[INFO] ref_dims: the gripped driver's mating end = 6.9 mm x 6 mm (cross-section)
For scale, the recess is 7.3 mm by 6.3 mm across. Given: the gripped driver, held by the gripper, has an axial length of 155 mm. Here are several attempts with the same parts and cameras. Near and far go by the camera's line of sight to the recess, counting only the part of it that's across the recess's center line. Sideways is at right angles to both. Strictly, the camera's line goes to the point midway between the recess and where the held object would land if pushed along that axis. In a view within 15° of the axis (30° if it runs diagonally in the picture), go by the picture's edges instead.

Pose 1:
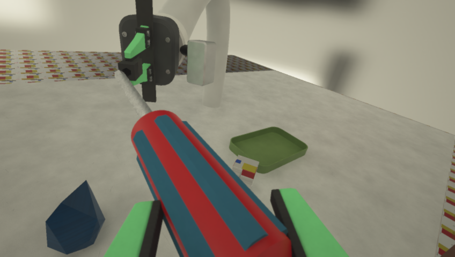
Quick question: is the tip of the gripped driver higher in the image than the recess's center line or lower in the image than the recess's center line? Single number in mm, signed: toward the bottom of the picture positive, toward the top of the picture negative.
-2
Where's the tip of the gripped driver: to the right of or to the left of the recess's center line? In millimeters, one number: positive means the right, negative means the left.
-1
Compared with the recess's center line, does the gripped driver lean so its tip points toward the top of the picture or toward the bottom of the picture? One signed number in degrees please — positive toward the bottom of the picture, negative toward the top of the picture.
-4
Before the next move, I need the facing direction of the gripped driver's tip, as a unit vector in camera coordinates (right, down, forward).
[-0.56, -0.48, 0.68]

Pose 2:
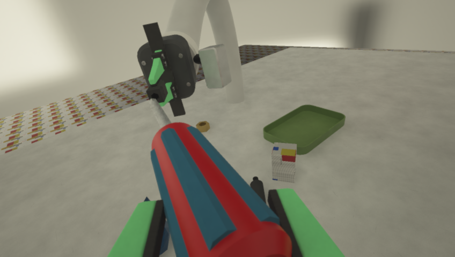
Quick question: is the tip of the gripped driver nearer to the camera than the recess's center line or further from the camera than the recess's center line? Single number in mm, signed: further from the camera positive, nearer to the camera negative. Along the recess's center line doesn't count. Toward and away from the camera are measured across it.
-1
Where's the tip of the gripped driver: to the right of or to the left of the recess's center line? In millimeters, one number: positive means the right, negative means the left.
0
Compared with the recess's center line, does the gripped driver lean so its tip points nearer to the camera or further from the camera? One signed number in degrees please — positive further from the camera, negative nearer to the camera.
+18
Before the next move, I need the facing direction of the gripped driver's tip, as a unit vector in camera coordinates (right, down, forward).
[-0.43, -0.34, 0.84]

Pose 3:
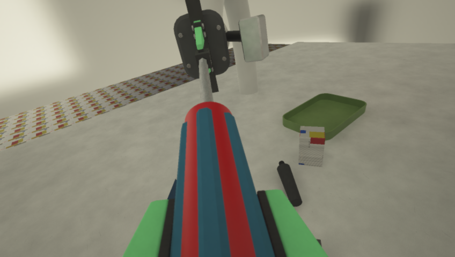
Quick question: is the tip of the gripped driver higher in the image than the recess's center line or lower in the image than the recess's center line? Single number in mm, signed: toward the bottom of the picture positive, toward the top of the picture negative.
-2
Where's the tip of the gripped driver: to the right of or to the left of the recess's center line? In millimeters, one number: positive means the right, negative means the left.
0
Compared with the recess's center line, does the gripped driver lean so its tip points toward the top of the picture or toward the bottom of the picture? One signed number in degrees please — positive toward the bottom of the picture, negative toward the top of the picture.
-5
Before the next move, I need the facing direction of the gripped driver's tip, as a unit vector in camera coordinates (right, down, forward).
[-0.13, -0.58, 0.80]
